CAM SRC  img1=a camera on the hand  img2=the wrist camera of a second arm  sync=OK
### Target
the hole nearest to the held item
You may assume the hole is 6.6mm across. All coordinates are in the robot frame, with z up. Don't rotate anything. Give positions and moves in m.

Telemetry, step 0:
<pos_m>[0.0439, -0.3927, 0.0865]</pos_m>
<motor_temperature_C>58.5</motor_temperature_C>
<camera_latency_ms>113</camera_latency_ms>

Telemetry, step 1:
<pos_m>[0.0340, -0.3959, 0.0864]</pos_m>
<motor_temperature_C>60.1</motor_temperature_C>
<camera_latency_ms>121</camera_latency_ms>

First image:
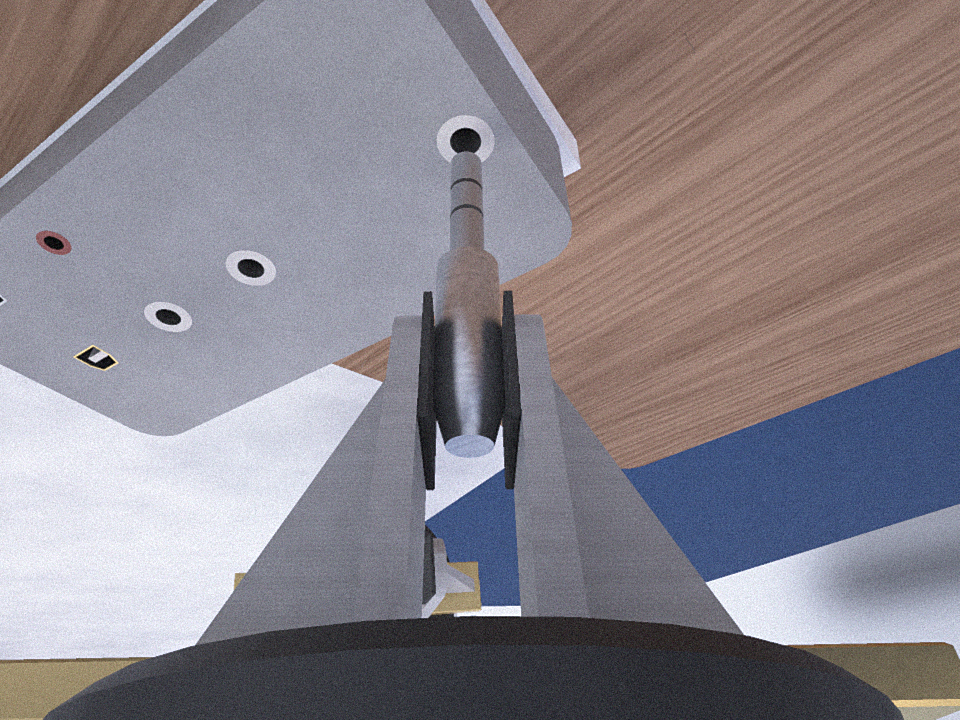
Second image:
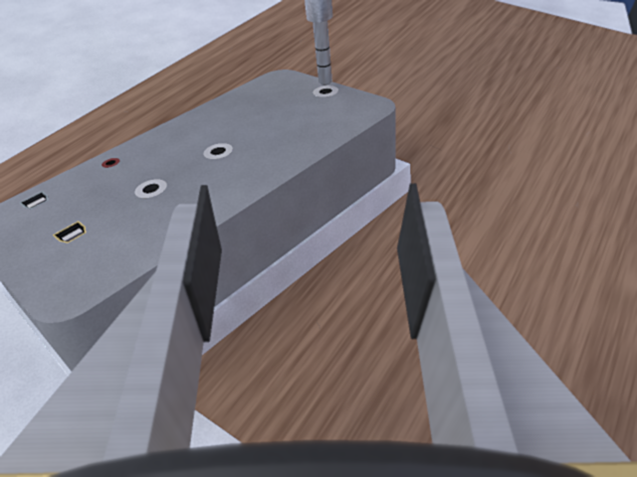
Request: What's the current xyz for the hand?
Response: [0.0340, -0.3959, 0.0864]
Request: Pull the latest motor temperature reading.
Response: 60.1 C
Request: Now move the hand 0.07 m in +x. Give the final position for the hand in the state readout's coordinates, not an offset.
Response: [0.1040, -0.3959, 0.0864]
